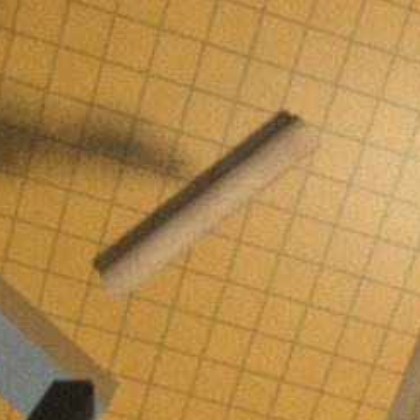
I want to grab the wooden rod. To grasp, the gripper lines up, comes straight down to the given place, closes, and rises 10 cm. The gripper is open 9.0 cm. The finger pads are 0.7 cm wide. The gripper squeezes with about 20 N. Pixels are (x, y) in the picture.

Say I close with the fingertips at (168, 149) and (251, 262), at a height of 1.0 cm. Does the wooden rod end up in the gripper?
Yes.
